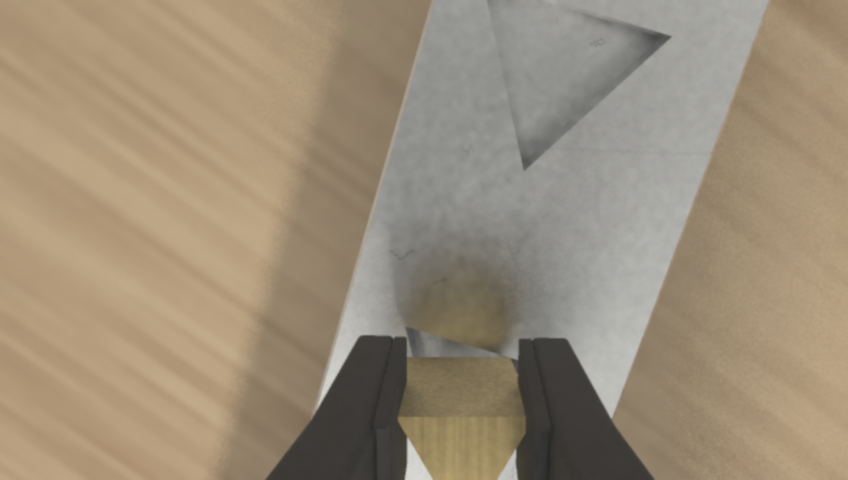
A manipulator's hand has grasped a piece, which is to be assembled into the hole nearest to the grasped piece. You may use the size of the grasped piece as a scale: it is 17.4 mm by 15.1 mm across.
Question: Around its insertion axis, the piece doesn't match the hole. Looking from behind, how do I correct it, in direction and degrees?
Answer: Clockwise by 17°
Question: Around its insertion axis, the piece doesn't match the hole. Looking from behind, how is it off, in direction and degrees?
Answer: Counter-clockwise by 17°
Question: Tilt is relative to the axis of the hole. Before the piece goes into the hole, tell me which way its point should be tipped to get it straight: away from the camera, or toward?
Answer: Toward
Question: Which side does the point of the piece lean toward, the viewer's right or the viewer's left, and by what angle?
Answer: The viewer's left, 2°
